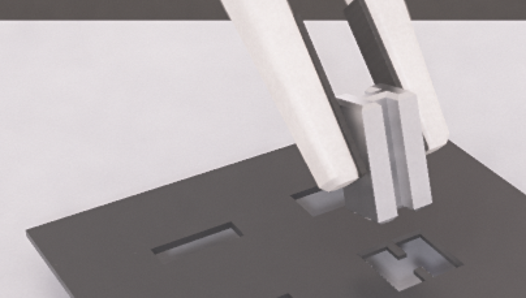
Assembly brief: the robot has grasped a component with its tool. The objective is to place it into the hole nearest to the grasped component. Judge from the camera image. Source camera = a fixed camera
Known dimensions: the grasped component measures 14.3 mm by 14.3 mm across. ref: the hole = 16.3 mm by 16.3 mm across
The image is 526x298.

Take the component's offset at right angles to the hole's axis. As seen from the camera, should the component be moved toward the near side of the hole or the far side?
near
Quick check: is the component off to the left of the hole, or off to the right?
It's off to the left.
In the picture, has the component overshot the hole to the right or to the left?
It has overshot to the left.
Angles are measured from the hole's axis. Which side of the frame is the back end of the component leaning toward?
Left
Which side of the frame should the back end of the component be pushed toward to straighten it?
Right
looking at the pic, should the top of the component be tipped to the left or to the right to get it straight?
right
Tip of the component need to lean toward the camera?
No
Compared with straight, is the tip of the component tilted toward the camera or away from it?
The tip is tilted 12° toward the camera.
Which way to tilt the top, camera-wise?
Toward the camera.
